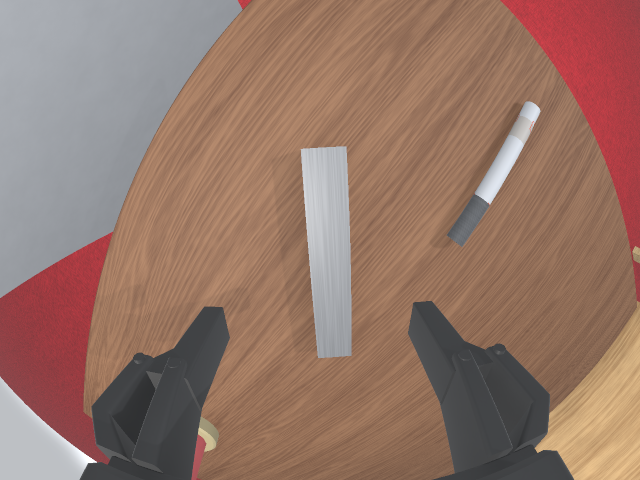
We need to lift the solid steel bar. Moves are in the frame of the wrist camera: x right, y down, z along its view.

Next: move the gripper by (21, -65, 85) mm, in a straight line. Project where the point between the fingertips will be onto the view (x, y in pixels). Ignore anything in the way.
(347, 203)

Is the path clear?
No

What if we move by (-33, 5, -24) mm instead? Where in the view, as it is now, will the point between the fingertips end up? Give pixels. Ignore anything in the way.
(231, 353)

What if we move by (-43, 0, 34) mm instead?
(245, 304)

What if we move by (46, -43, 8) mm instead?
(415, 227)

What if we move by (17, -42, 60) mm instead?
(344, 232)
